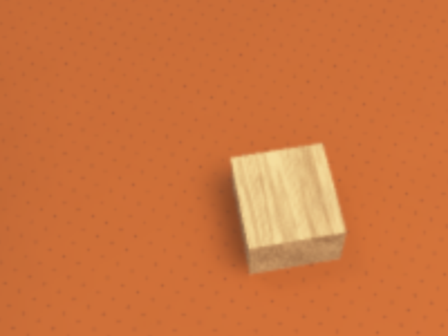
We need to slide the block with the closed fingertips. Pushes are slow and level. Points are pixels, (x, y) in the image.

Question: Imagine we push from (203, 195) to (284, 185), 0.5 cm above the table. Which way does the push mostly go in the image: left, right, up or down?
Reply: right

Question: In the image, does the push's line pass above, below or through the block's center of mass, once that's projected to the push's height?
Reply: Above it

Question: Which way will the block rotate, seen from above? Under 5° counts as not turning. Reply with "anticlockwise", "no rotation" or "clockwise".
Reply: clockwise
